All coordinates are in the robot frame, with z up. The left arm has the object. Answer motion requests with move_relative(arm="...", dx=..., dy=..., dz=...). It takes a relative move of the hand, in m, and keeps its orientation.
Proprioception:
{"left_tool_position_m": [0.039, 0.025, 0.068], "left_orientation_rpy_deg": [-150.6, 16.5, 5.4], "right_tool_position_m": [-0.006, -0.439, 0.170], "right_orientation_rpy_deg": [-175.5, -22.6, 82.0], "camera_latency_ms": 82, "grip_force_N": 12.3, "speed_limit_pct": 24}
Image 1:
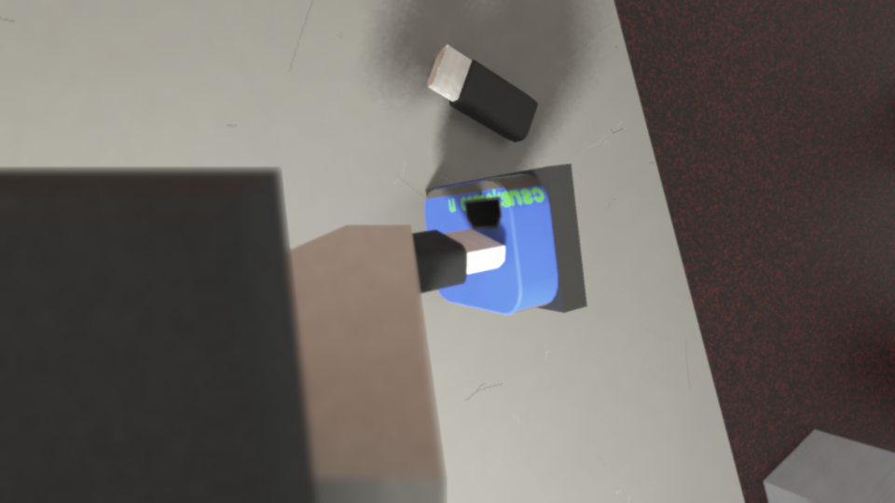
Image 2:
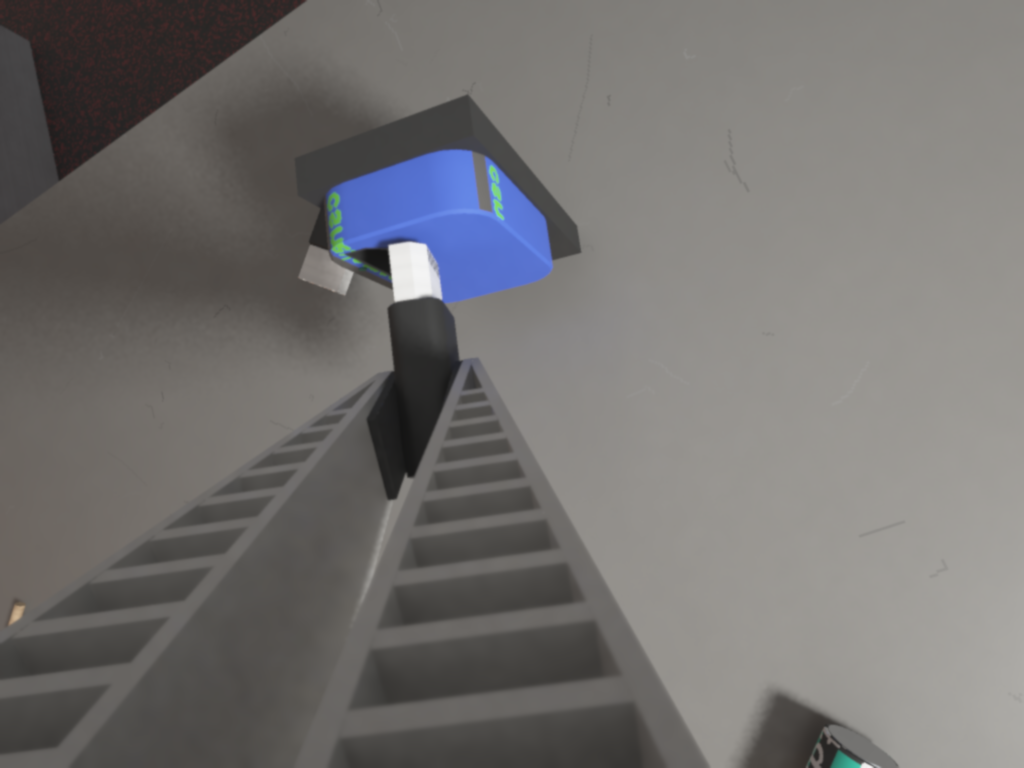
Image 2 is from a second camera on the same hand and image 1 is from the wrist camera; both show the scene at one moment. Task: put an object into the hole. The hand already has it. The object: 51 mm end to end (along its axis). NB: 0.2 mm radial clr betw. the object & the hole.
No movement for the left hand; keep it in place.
move_relative(arm="left", dx=0.000, dy=0.000, dz=0.000)
